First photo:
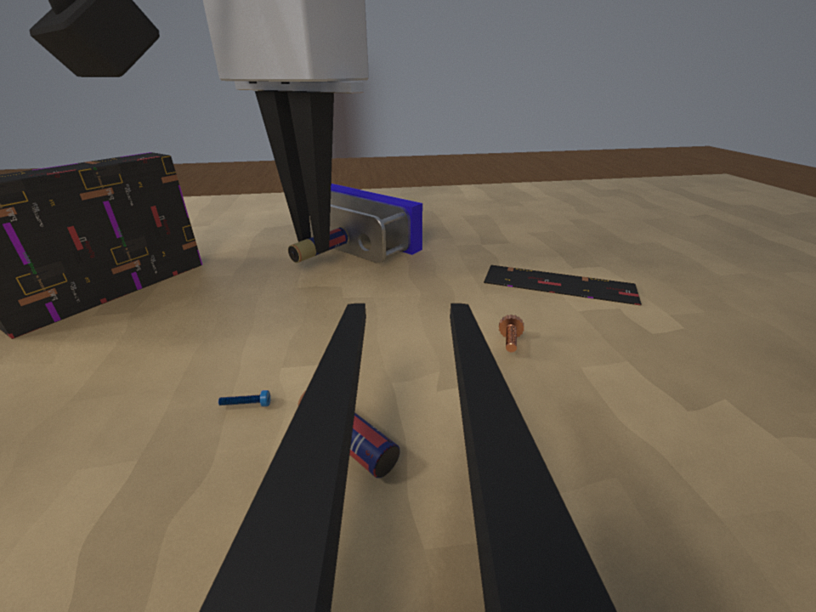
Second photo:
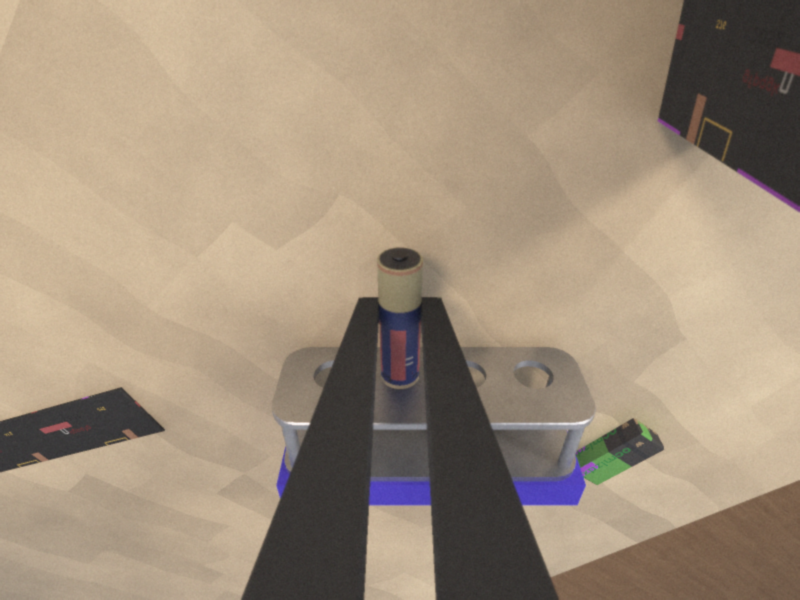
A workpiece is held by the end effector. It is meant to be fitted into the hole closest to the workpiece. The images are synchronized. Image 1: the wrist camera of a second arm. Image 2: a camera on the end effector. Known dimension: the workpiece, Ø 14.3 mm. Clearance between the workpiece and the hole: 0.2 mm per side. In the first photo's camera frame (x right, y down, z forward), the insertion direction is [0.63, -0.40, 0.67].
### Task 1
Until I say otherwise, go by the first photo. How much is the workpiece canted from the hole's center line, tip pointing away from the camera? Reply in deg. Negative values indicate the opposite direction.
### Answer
0
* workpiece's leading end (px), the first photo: [342, 235]
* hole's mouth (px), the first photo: [343, 235]
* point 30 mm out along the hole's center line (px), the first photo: [315, 246]
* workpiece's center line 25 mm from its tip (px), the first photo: [319, 244]
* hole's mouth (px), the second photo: [400, 374]
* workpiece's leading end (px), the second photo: [400, 372]
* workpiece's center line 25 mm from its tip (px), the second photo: [400, 320]
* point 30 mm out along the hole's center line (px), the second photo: [400, 311]
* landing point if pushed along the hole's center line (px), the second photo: [400, 374]
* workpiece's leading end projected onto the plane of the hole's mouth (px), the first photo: [343, 235]
